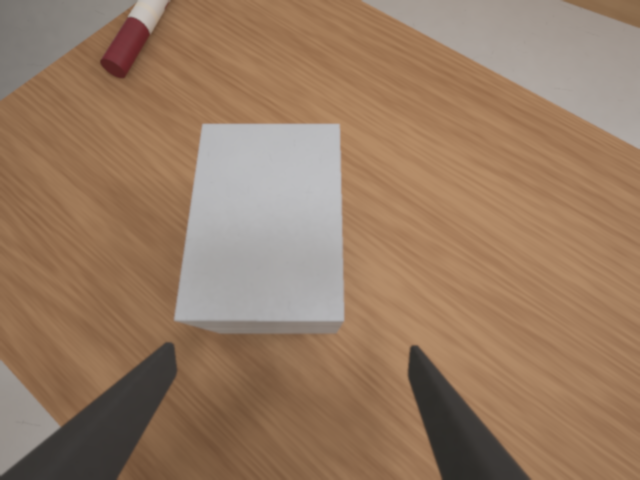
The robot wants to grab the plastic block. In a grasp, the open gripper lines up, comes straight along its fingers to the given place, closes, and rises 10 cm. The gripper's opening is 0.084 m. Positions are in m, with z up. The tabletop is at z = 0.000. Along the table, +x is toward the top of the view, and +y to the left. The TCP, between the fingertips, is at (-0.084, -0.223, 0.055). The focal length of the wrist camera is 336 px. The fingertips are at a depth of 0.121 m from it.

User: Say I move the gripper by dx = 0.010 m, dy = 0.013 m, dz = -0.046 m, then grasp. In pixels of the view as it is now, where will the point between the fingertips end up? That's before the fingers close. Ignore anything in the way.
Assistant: (273, 338)

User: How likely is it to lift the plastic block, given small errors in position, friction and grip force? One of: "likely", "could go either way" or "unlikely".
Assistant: could go either way
